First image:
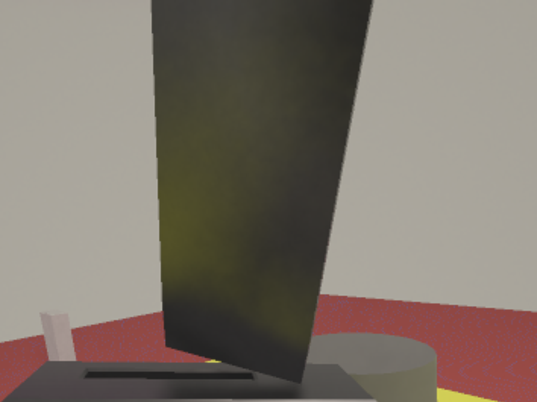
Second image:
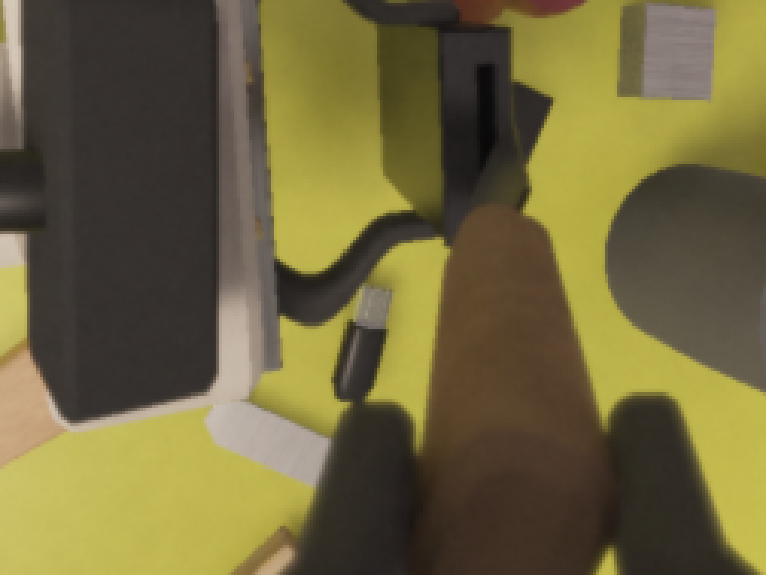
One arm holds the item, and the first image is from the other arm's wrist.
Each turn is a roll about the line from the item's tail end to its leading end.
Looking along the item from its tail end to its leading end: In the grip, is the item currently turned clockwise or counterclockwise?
Clockwise

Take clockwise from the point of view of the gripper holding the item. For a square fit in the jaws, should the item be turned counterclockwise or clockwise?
Counterclockwise

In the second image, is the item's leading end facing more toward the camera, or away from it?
Away

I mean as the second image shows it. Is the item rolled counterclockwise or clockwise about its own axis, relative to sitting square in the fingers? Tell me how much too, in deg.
Clockwise, 25.1 deg
